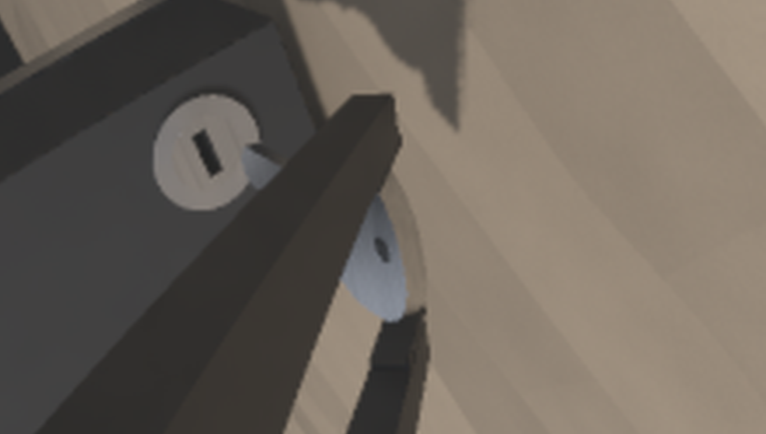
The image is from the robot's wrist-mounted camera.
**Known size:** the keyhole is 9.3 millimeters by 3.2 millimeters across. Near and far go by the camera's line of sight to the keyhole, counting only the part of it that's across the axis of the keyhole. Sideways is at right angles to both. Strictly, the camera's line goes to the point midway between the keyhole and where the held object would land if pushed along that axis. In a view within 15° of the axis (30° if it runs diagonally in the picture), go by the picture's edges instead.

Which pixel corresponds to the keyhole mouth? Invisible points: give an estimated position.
[207, 153]
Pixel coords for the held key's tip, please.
[248, 163]
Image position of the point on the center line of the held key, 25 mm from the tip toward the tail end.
[311, 199]
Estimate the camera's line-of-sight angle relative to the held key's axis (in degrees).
27°
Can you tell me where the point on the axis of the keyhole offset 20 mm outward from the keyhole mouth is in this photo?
[250, 183]
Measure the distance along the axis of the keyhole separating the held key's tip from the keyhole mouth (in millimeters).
16 mm
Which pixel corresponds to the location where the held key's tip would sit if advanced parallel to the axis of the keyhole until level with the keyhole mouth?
[213, 140]
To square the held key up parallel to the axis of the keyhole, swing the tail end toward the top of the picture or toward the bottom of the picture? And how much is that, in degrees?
down, 1°
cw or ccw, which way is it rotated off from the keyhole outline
cw
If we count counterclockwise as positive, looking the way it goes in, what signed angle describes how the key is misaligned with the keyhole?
-11°
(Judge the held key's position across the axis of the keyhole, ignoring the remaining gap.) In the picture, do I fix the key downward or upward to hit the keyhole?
Fix it downward in the picture.
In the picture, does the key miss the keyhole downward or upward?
It misses upward in the picture.
